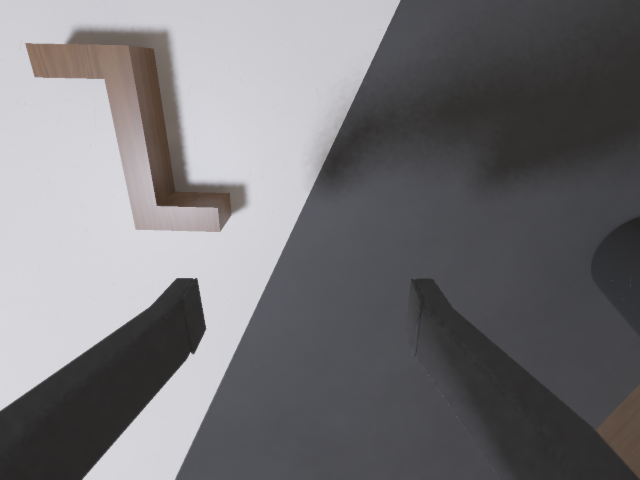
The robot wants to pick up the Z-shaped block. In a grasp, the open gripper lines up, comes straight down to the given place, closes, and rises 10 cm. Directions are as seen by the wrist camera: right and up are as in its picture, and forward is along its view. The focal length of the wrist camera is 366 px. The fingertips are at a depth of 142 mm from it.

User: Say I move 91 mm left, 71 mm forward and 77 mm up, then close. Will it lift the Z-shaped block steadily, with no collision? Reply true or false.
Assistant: true

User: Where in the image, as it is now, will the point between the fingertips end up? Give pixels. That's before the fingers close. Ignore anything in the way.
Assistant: [152, 151]

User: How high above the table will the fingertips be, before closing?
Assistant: 12 mm
